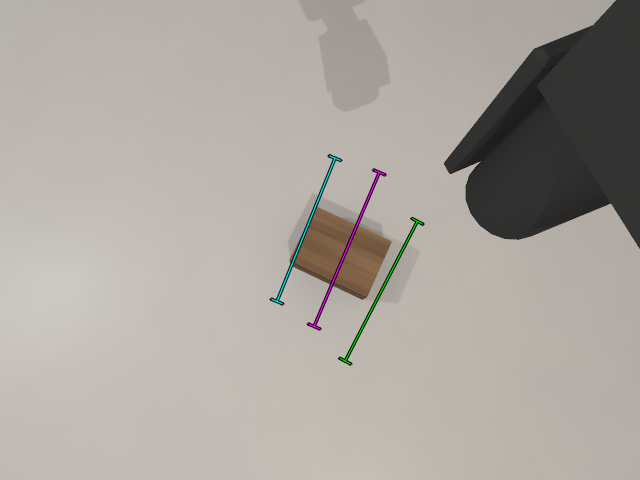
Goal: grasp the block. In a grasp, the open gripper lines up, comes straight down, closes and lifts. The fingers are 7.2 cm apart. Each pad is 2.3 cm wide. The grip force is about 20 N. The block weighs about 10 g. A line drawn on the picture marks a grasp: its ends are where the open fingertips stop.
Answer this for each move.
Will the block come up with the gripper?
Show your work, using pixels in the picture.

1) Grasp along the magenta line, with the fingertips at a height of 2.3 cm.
Open fingertips: (314, 326) and (379, 172)
Way in: clear.
Between the pads: nothing. They close 0.5 cm short of it.
Answer: No.
